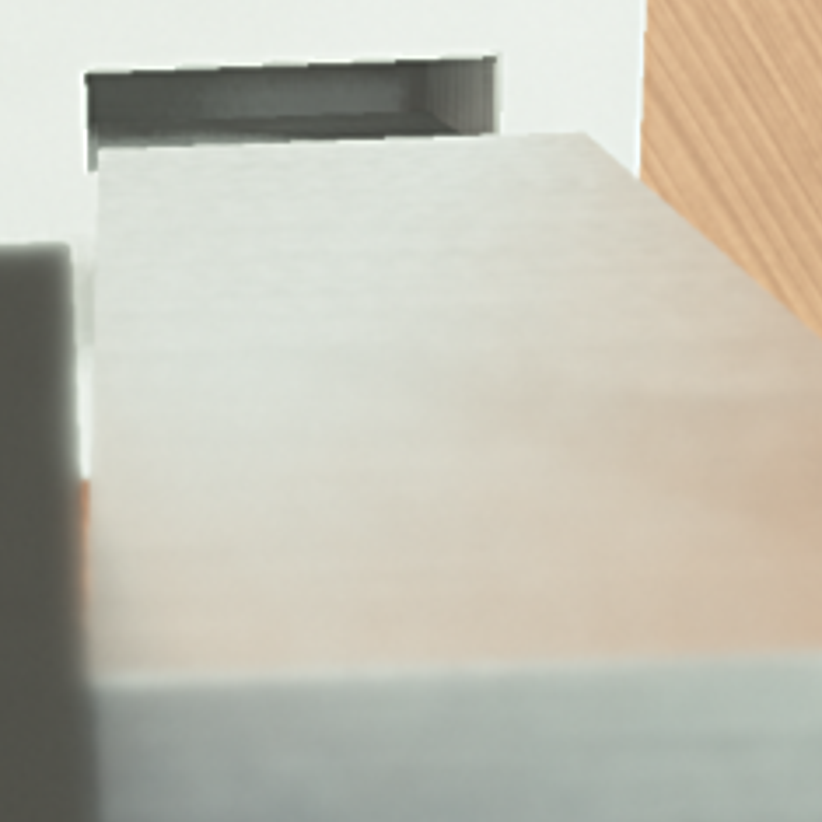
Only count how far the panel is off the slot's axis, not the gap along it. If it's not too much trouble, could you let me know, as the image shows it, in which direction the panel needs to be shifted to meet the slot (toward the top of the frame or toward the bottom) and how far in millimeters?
Toward the top of the frame, 1.5 mm
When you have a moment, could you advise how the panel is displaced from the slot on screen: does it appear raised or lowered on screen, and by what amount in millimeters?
Lowered, 1.5 mm
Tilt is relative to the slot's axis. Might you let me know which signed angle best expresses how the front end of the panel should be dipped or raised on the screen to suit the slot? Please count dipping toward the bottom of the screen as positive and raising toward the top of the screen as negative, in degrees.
+3°
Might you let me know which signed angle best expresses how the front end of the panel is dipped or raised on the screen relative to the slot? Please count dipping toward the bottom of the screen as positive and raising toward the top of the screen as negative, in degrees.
-3°
